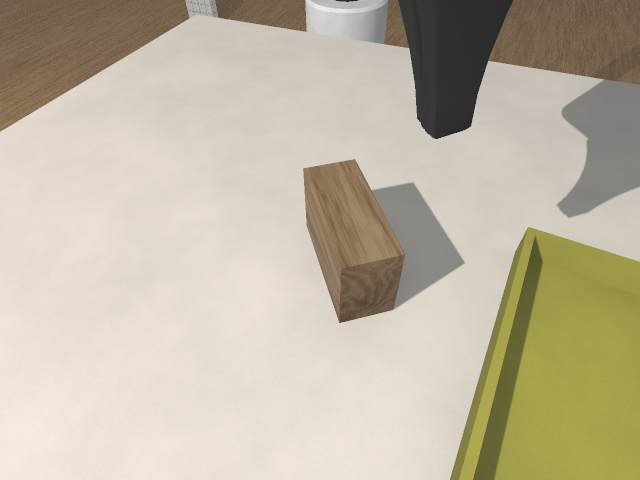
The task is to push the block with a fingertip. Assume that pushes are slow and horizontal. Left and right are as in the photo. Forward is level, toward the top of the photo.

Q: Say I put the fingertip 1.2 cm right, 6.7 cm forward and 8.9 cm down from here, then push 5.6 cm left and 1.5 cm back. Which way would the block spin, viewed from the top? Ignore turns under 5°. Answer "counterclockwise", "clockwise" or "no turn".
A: counterclockwise
